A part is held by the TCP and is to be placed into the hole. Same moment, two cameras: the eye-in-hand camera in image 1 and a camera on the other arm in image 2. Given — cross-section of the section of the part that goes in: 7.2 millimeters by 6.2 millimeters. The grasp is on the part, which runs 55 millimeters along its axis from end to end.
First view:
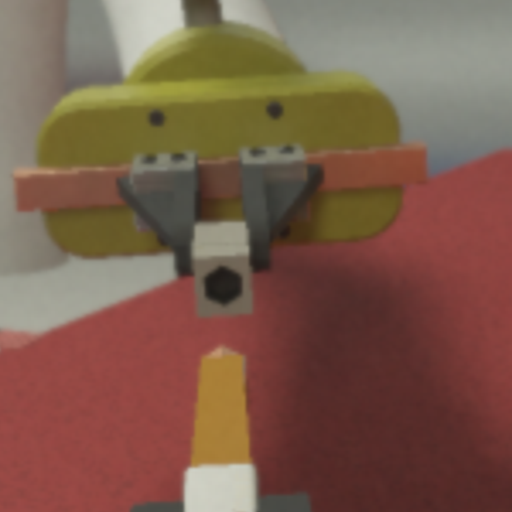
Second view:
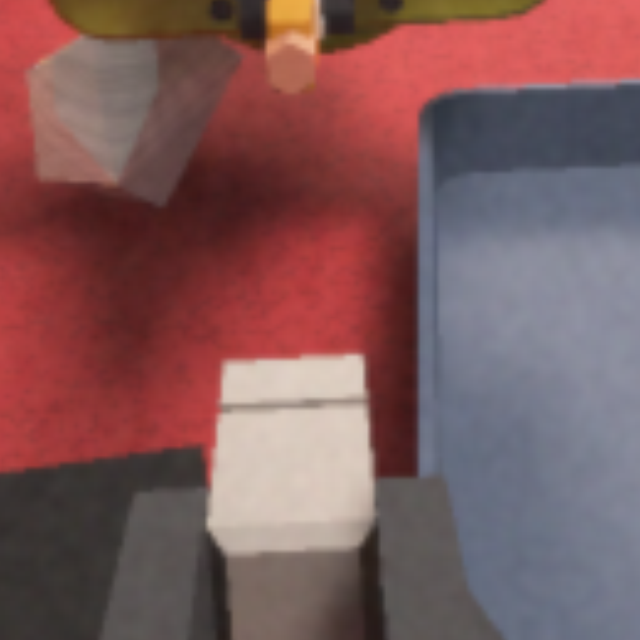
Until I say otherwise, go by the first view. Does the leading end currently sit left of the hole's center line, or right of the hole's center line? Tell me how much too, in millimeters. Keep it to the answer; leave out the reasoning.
0.2 mm left

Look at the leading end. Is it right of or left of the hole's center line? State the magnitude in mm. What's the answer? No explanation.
0.2 mm left

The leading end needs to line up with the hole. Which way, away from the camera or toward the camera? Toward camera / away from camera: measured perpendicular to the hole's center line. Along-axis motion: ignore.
away

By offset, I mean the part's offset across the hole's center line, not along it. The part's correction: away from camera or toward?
Away from the camera.
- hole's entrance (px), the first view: x=223, y=285
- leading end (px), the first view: x=223, y=368
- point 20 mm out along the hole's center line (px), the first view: x=224, y=324
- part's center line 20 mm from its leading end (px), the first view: x=224, y=444
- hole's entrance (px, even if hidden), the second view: x=298, y=428
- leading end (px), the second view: x=290, y=69
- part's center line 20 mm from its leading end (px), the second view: x=293, y=28
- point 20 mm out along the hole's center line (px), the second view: x=298, y=318
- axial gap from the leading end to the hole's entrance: 63.8 mm
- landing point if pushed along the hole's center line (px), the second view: x=285, y=297
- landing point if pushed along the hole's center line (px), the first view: x=220, y=229
